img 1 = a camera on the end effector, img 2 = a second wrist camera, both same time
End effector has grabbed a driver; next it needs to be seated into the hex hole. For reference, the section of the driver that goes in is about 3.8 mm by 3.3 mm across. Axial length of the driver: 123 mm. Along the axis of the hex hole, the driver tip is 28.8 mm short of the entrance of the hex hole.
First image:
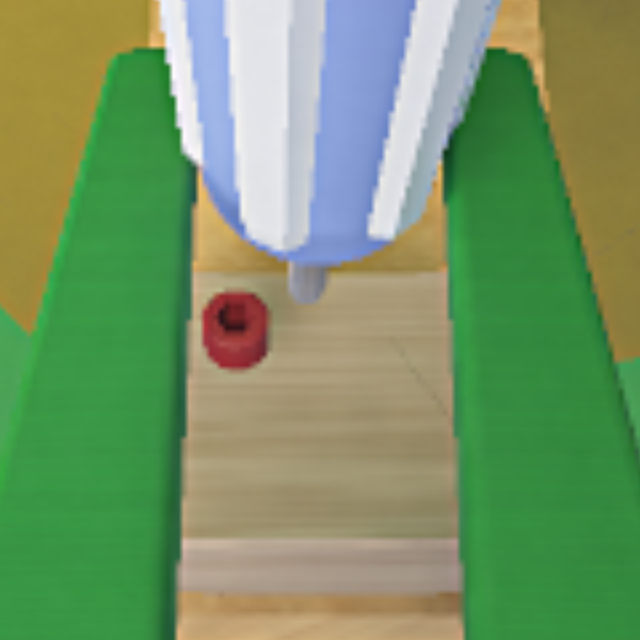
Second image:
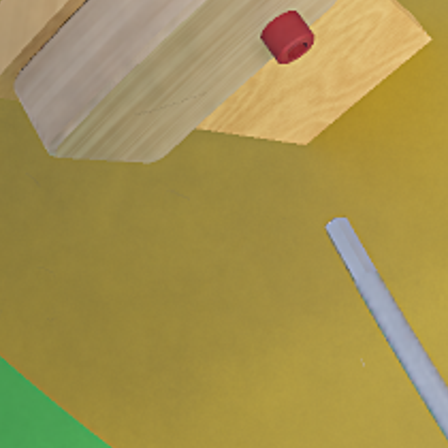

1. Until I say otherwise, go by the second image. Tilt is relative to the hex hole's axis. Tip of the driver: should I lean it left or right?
Left.

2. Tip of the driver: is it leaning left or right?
Right.

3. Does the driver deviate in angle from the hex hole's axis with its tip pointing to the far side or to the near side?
far side

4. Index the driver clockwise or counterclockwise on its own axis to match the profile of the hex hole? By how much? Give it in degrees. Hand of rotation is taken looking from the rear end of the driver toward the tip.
Unclear from this view: probably between 26° clockwise and 13° counterclockwise. I'd look again from closer, or from another side.

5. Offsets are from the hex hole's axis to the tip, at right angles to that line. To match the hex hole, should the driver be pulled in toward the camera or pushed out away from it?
Pushed out
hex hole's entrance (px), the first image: x=235, y=317
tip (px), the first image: x=306, y=286
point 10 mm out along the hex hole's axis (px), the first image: x=231, y=270
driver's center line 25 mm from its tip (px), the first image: x=311, y=230
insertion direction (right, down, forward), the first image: [0.00, 0.62, 0.79]
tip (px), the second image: x=335, y=223
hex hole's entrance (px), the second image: x=297, y=50
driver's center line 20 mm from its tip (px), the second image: x=401, y=338
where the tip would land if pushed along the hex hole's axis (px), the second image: x=226, y=71
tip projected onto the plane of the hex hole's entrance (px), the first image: x=308, y=424
